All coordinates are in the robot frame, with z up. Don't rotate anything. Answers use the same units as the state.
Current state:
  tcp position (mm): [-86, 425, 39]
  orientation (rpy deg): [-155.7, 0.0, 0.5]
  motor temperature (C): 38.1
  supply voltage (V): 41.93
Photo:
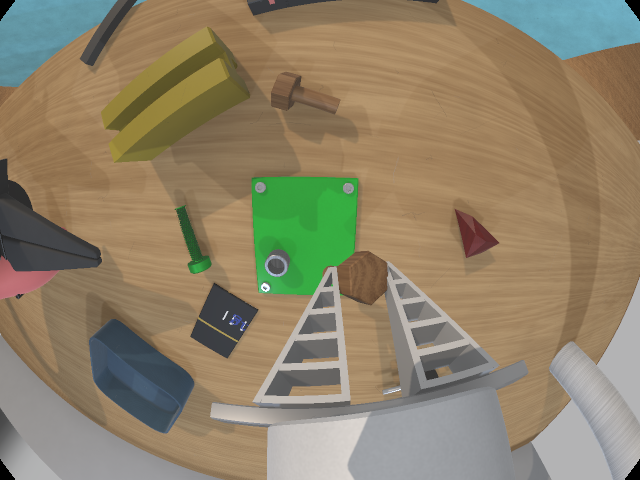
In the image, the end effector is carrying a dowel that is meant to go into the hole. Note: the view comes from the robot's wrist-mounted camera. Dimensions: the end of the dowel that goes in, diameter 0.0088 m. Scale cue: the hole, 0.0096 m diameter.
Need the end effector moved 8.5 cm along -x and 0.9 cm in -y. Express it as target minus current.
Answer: [-85, -9, 0]
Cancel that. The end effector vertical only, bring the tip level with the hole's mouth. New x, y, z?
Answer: [-86, 425, 27]
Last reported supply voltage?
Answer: 41.93 V
